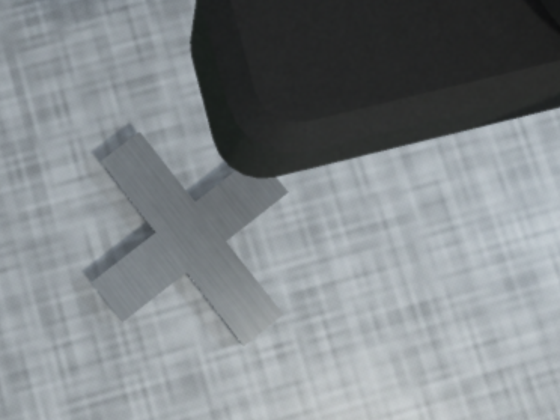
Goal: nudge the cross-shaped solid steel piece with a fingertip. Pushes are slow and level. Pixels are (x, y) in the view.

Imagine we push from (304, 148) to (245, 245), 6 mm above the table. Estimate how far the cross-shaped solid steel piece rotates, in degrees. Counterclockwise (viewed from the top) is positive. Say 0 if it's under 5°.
-25
